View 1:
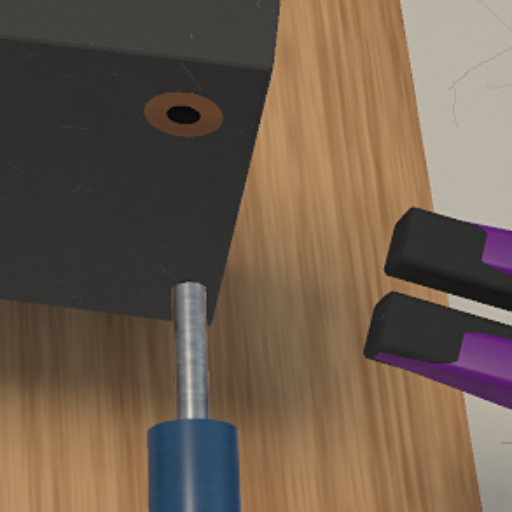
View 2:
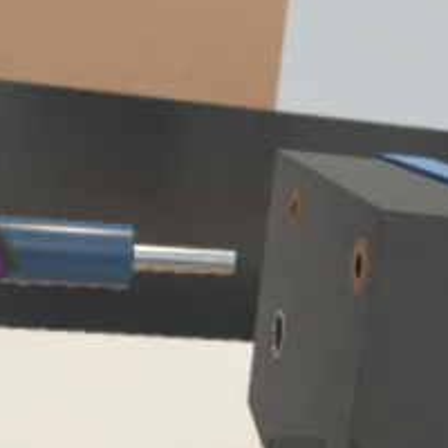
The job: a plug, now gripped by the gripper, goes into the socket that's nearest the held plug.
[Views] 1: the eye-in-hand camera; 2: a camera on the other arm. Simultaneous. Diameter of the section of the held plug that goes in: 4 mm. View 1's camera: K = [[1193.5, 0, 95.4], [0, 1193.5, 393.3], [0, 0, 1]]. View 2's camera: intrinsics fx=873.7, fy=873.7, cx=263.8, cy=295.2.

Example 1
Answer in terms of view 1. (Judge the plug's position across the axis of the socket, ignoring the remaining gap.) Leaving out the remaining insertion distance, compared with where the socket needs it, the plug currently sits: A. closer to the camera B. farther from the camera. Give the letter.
B

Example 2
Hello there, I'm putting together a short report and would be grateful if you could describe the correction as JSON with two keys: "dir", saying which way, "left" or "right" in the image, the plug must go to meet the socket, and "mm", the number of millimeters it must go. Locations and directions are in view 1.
{"dir": "left", "mm": 3.2}

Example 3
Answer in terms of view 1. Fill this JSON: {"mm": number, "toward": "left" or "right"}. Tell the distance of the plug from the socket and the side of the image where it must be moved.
{"mm": 3.2, "toward": "left"}

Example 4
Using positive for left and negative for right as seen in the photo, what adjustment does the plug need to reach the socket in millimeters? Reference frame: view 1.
+3.2 mm

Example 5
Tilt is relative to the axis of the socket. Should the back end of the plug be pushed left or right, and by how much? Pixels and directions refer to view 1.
Left, 8°

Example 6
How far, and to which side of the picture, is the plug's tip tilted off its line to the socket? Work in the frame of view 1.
8° to the left
